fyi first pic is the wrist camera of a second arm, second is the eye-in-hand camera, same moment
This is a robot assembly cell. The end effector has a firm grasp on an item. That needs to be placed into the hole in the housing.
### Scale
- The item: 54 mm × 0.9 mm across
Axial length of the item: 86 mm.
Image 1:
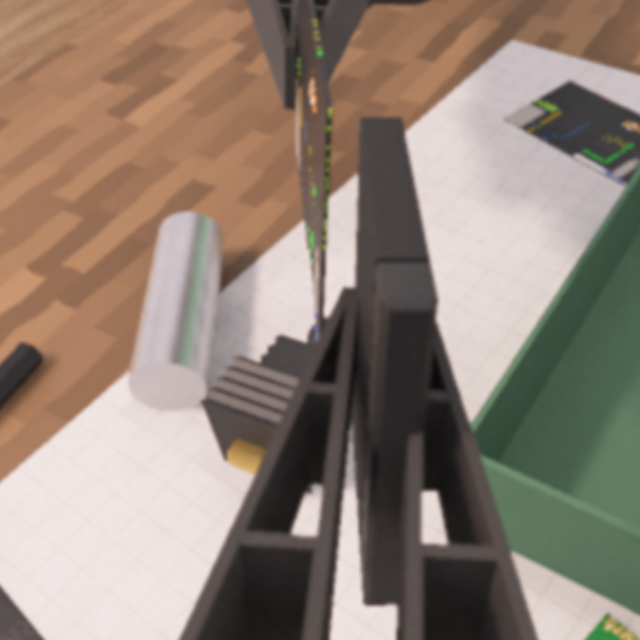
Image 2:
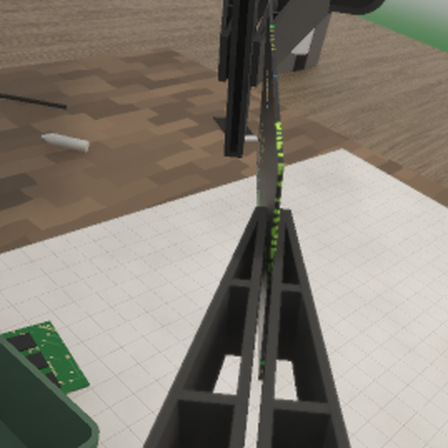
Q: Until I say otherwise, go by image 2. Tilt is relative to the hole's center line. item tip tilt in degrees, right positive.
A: -3.2
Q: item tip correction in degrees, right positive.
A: 3.2
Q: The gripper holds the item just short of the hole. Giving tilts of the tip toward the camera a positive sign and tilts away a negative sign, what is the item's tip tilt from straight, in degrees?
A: -1.6°
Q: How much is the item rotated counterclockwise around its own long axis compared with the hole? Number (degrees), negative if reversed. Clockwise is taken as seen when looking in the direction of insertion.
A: +1.4
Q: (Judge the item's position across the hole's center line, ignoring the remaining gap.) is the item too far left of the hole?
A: no
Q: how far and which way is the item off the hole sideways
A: 8.0 mm right
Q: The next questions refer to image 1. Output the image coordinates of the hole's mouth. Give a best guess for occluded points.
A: (373, 279)
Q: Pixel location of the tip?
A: (324, 251)
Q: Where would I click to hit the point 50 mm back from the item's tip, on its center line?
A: (307, 116)
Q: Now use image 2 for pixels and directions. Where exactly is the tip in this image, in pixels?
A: (263, 91)
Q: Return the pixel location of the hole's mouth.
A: (238, 75)
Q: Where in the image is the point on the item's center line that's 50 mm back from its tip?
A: (266, 183)
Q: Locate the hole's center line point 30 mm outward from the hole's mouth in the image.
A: (230, 123)
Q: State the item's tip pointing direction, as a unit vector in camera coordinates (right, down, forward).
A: [-0.03, -0.61, 0.79]
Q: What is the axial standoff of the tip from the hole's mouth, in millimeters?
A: 8.5 mm
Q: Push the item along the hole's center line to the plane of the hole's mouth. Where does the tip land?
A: (264, 78)
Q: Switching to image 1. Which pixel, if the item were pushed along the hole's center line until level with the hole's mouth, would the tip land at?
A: (325, 280)
